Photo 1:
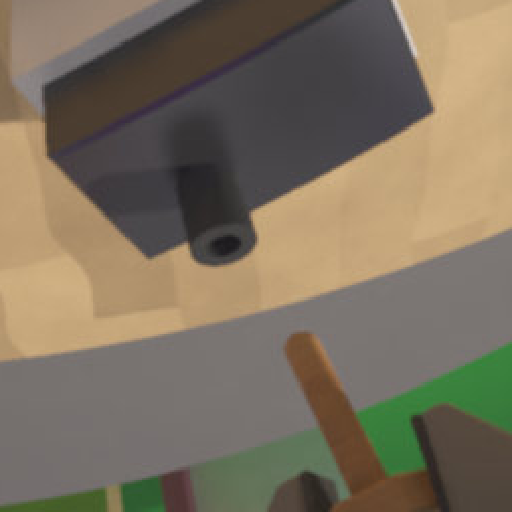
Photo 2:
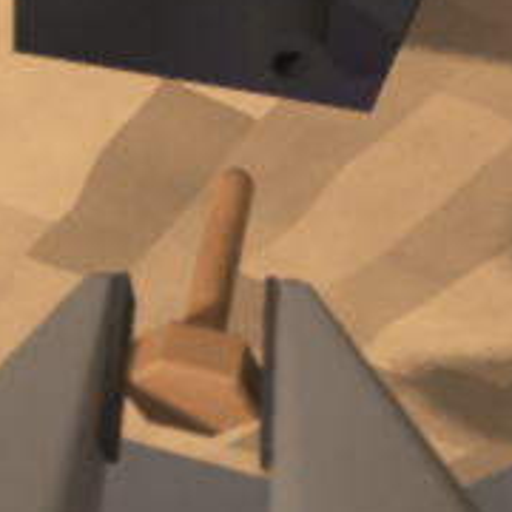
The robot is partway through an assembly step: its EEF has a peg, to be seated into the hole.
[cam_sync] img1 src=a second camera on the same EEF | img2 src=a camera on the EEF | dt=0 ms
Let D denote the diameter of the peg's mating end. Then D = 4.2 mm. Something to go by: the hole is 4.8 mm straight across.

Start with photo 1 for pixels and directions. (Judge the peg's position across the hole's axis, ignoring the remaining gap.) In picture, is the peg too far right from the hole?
Yes
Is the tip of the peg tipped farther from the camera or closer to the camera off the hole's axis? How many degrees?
1 degree farther
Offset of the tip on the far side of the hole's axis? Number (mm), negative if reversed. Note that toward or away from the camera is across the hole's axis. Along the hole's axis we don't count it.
-1.4
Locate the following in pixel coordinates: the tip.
(295, 335)
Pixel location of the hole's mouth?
(224, 246)
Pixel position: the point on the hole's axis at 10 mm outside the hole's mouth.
(240, 305)
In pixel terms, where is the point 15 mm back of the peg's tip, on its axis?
(345, 437)
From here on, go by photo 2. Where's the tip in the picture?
(237, 173)
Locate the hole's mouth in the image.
(291, 65)
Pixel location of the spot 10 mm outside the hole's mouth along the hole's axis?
(289, 128)
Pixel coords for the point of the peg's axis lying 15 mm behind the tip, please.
(213, 286)
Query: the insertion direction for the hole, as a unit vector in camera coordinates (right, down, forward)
[0.06, -0.79, 0.60]
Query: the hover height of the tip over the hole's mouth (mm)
17.5
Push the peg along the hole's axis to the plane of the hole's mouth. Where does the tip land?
(245, 58)
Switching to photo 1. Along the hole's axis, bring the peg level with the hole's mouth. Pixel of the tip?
(260, 228)
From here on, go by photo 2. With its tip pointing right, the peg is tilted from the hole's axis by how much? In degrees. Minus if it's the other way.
6
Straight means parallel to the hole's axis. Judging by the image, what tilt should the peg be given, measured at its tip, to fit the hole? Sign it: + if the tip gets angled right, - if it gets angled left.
-6°
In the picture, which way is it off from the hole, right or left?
left
